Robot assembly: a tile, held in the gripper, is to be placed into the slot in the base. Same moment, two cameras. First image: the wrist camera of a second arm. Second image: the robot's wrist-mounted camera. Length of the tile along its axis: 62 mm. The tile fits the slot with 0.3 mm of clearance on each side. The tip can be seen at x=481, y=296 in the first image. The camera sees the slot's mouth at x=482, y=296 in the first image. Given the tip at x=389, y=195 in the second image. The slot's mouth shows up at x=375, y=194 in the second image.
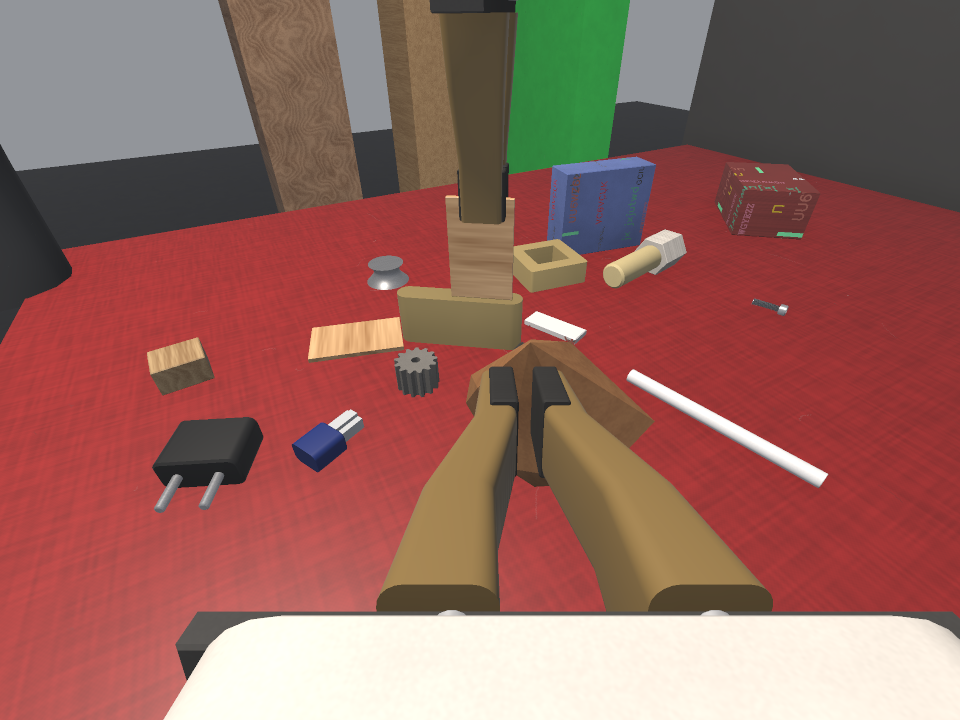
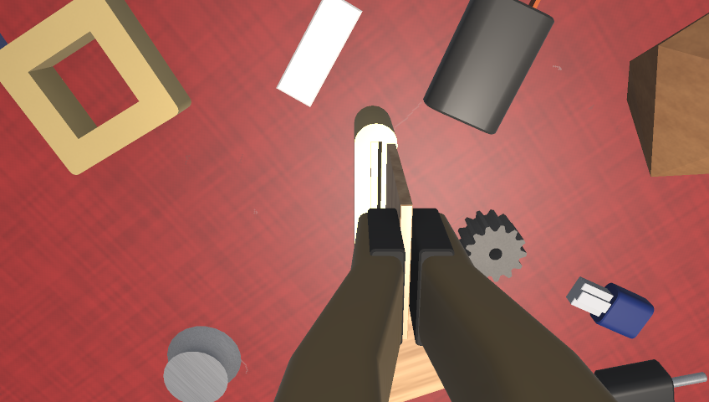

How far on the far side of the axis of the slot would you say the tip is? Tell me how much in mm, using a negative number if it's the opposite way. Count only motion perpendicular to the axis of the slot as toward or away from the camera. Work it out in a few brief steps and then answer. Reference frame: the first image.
The first image: tip at x=481, y=296, slot at x=482, y=296
The second image: tip at x=389, y=195, slot at x=375, y=194
Let g be the gap along the axis, d the offset away from the first image's camera, and s the offset to the right in the first image
s ≈ -0.4 mm
In the first image it looks -0.1 mm out along the axis: 0.87 g + 0.49 d = -0.1
In the second image it looks 5.0 mm across the axis (right is positive): -1.0 d - 0.04 s = 5.0
Solving: g = 2.7 mm, d = -5.0 mm
So: -5.0
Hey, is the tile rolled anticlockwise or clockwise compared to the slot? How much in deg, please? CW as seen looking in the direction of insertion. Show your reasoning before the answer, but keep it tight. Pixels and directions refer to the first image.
Across its tip, its midline runs from x=452, y=294 to x=512, y=298
Matched to the slot, that would run from x=452, y=294 to x=512, y=298
So it's rolled about 0°
So: 0 degrees
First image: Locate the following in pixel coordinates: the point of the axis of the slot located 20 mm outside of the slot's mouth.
x=481, y=268
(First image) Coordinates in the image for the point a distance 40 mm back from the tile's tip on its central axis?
x=480, y=235
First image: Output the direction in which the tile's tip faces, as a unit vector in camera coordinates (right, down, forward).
[0.01, 0.80, 0.60]
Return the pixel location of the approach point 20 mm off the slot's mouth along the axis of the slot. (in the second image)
x=378, y=214
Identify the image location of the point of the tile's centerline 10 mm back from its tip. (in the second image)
x=391, y=205
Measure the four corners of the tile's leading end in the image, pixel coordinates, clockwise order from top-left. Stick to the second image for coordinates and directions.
x=386, y=143, x=395, y=143, x=392, y=244, x=384, y=244
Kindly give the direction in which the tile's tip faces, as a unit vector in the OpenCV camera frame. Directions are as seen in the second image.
[0.00, -0.34, 0.94]
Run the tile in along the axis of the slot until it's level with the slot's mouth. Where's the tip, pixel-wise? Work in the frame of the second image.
x=389, y=193
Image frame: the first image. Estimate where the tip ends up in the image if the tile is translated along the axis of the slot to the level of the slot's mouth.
x=481, y=300
